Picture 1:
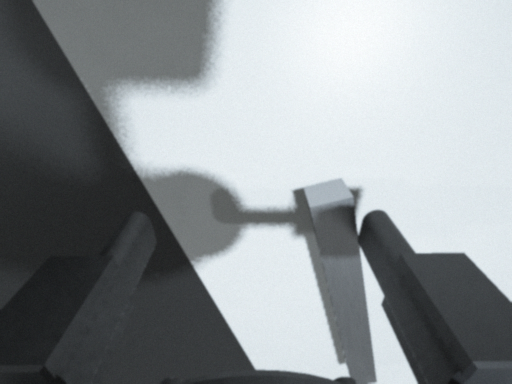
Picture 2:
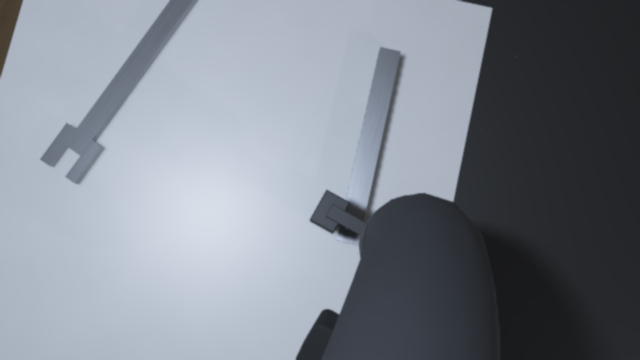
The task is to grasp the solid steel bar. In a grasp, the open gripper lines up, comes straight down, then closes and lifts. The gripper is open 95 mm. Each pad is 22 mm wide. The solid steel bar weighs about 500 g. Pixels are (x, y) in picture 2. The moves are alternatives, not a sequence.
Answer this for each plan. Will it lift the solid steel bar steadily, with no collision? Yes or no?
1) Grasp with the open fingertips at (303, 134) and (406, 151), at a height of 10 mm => Yes
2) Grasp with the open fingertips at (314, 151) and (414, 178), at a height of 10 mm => Yes
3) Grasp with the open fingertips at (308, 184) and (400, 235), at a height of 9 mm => No
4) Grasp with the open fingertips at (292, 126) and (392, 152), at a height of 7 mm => Yes
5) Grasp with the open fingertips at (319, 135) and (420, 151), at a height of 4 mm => Yes
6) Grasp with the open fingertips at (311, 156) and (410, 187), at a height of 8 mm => Yes
